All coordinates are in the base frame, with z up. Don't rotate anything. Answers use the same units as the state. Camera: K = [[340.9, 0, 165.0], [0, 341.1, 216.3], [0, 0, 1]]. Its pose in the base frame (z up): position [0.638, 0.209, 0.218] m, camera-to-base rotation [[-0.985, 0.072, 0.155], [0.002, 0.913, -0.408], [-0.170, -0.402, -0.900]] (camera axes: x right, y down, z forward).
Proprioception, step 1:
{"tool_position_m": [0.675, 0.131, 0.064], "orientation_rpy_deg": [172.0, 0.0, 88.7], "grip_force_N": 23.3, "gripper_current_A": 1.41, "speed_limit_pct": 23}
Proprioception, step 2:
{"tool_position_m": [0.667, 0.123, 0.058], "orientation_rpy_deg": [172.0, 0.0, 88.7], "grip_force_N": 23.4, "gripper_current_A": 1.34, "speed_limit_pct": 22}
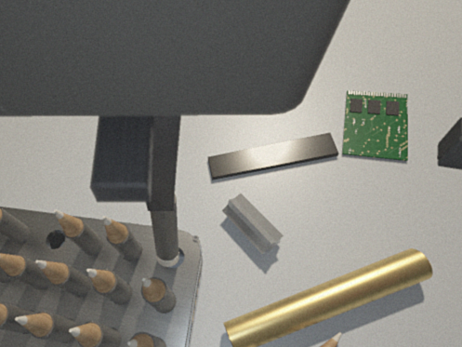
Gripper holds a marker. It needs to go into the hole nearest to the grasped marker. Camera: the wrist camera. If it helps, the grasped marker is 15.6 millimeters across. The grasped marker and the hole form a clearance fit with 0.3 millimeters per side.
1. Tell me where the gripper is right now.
[0.667, 0.123, 0.058]
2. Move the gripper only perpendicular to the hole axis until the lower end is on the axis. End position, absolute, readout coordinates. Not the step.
[0.664, 0.122, 0.058]
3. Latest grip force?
23.4 N
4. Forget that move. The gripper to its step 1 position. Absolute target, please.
[0.675, 0.131, 0.064]
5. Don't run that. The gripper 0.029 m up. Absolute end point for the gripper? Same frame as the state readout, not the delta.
[0.667, 0.123, 0.087]
